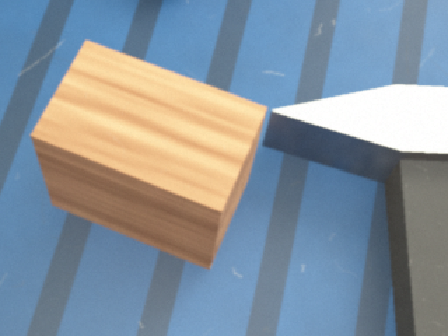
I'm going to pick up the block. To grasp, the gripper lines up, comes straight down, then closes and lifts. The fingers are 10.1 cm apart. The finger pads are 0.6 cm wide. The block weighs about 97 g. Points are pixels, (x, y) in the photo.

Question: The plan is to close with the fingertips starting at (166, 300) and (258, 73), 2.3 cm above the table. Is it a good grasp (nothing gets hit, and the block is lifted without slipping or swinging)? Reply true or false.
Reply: true
